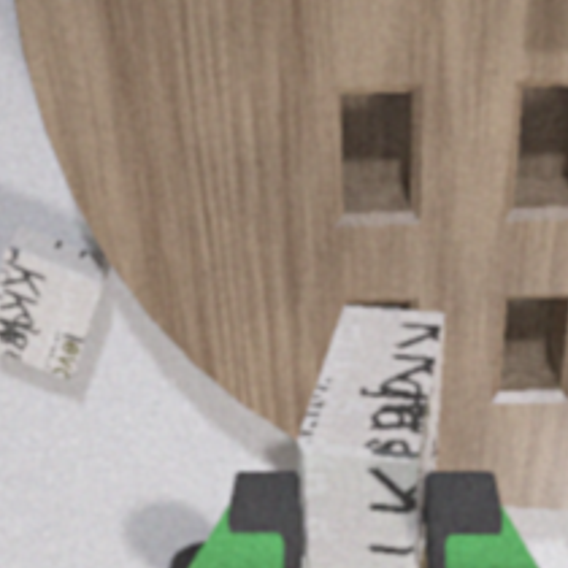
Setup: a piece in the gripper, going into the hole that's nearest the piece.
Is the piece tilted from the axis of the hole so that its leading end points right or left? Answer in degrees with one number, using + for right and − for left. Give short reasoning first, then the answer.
Leading end at [393, 383]
30 mm back along its center line: [357, 530]
If it were straight, that would be at [399, 532]
The difference has a component of 41.7 px left
At about 8.92 px/mm, that's 41.7 / 8.92 = 4.7 mm
Its rear end leans asin(4.7 / 30) = 9° that way, so its leading end points right
Final answer: +9
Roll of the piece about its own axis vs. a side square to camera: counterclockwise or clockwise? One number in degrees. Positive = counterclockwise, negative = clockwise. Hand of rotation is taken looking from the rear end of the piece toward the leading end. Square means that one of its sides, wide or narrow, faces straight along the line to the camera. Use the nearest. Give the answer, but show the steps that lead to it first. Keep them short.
Across its leading end, its midline runs from [352, 380] to [434, 387]
Square to the camera, that would run from [353, 374] to [433, 393]
So it's rolled about 10° counterclockwise
Final answer: +10
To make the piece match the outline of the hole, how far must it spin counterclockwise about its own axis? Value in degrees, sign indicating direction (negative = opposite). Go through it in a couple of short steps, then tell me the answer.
Across its leading end, its midline runs from [352, 380] to [434, 387]
Matched to the hole, that would run from [352, 381] to [434, 386]
So it's rolled about 1° clockwise
Final answer: +1
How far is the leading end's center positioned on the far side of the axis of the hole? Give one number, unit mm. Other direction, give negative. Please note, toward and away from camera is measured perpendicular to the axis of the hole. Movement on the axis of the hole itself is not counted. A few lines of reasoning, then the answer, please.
Leading end at [393, 383], hole at [376, 158]
Gap along the axis ≈ 87.3 mm
Pushed straight in, it lands at [383, 147]
Its miss has a component of 10.9 px to the near side
Scale that way ≈ 4.75 px/mm
Offset = 10.9 / 4.75 = 2.3 mm
Final answer: -2.3
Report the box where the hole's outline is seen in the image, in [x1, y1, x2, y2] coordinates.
[338, 94, 413, 217]
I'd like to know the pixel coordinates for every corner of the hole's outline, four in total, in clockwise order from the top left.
[338, 97], [413, 94], [411, 215], [343, 217]
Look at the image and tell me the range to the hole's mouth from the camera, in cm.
21.6 cm
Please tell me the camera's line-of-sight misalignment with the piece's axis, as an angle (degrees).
34 degrees
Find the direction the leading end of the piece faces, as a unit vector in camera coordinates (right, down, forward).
[0.19, -0.61, 0.77]
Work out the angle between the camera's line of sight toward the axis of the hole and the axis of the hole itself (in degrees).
21 degrees
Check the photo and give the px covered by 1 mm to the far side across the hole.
4.7
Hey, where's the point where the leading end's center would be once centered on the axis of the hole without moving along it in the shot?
[383, 398]
